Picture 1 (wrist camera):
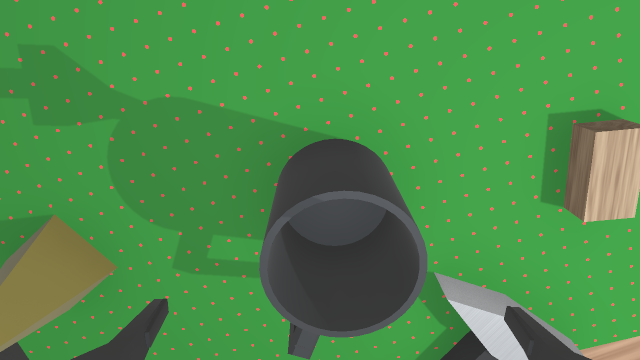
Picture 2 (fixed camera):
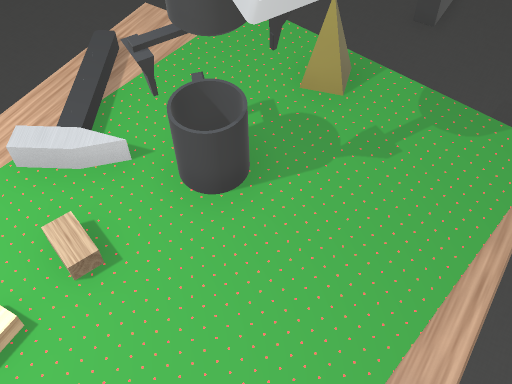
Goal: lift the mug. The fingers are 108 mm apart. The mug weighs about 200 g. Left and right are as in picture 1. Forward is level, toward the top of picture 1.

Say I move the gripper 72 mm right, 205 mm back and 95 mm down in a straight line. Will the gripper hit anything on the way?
No
